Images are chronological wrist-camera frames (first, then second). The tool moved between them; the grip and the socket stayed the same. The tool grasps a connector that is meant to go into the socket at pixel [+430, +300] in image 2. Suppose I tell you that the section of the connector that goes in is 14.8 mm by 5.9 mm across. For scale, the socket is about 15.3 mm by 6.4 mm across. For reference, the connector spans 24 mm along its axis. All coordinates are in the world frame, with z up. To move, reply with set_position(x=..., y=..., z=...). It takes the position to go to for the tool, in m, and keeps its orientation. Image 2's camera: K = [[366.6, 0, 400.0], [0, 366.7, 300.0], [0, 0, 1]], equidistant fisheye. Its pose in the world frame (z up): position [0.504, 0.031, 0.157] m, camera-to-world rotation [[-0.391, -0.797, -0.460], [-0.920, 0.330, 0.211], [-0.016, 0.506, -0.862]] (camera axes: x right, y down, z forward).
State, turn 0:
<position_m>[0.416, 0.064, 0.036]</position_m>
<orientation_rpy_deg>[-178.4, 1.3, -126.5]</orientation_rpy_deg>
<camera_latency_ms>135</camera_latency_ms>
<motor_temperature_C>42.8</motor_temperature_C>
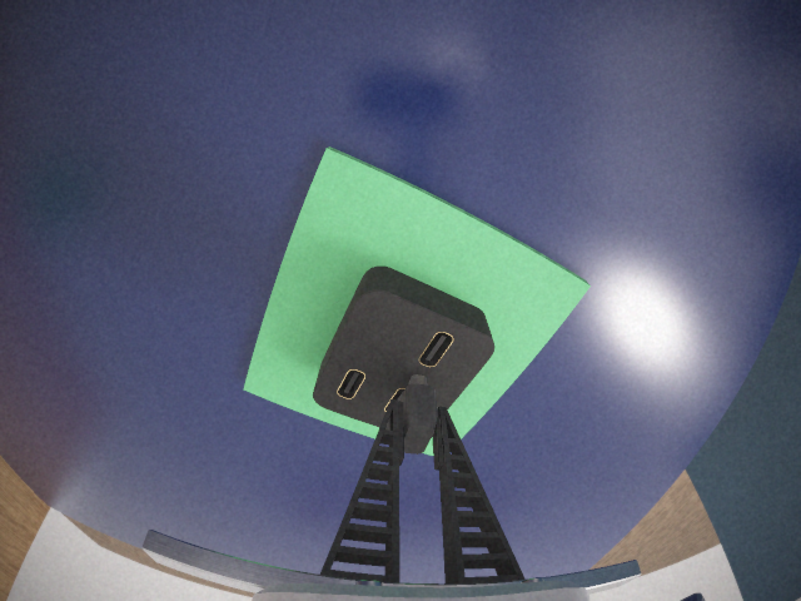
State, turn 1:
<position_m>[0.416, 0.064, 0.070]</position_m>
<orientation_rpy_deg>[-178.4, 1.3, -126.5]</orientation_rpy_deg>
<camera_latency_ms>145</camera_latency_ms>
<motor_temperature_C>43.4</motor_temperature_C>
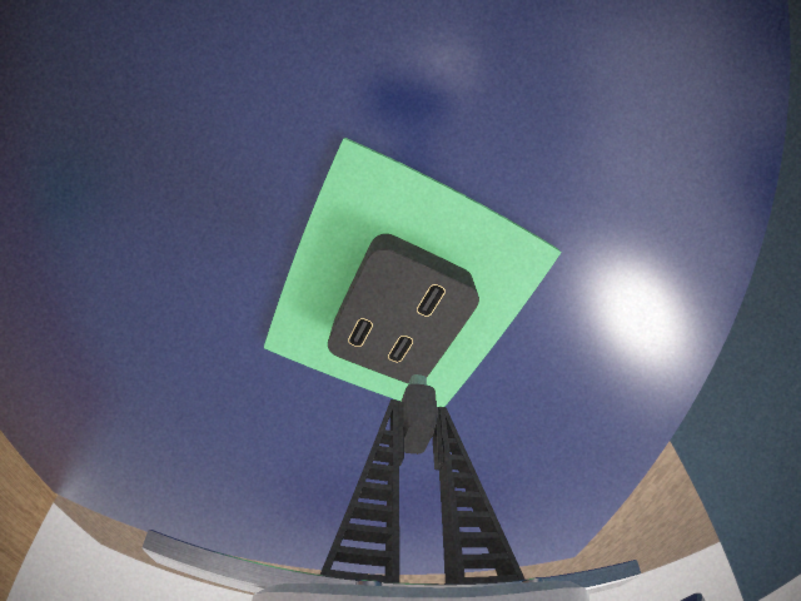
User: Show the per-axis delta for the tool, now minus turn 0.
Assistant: [0.000, 0.000, 0.034]
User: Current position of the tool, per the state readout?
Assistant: [0.416, 0.064, 0.070]
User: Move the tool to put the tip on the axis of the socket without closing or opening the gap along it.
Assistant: set_position(x=0.429, y=0.051, z=0.070)
